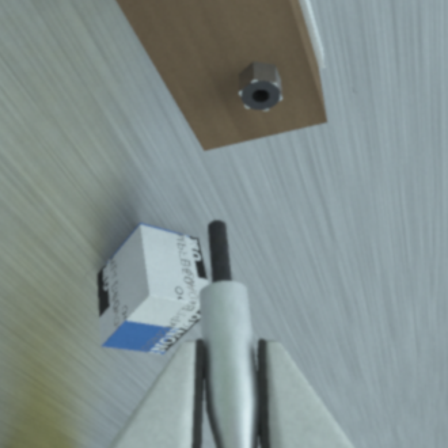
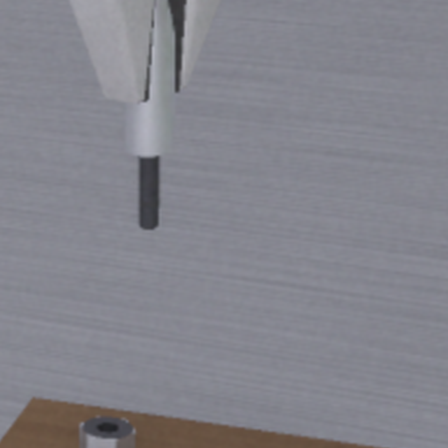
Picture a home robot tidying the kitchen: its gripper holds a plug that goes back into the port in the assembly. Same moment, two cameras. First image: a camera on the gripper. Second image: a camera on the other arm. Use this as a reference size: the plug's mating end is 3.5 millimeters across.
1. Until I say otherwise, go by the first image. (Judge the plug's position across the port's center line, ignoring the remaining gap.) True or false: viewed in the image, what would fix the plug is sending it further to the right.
True
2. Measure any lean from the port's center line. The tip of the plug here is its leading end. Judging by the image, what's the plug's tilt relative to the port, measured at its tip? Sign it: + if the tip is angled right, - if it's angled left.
-5°
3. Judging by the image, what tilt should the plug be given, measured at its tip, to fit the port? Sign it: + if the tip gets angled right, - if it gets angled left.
5°
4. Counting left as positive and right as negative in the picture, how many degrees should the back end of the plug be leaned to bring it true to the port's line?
5°
